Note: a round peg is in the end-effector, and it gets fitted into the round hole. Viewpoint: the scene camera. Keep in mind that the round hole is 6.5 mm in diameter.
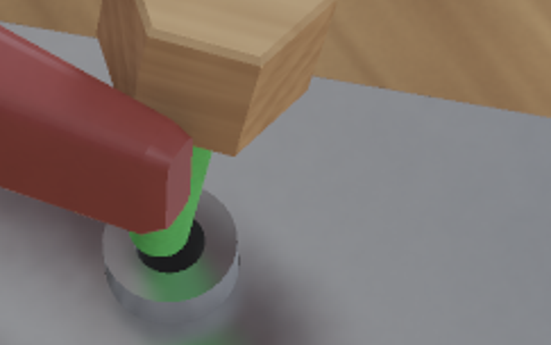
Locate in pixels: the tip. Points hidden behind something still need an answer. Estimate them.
(158, 229)
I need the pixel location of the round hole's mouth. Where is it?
(169, 241)
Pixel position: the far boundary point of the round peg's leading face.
(156, 201)
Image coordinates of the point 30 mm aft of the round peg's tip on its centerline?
(201, 63)
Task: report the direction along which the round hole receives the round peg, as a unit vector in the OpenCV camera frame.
[0.05, 0.37, 0.93]
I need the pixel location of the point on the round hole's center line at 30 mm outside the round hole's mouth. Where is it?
(153, 67)
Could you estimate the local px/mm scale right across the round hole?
10.8
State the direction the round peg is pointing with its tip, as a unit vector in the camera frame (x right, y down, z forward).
[-0.12, 0.34, 0.93]
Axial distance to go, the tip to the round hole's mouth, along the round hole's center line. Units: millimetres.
1.7 mm
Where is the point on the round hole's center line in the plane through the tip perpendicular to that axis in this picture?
(169, 233)
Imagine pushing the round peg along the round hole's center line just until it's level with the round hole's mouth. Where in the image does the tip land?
(159, 237)
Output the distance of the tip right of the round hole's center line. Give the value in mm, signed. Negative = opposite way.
-0.9
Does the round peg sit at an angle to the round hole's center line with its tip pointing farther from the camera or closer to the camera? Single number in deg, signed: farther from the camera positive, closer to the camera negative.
3
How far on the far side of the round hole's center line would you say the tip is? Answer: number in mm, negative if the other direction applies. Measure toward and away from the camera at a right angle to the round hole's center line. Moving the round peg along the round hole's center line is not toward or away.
0.5
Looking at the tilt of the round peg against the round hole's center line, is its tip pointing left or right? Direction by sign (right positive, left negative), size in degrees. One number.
-9
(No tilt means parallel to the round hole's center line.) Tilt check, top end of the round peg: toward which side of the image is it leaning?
Right
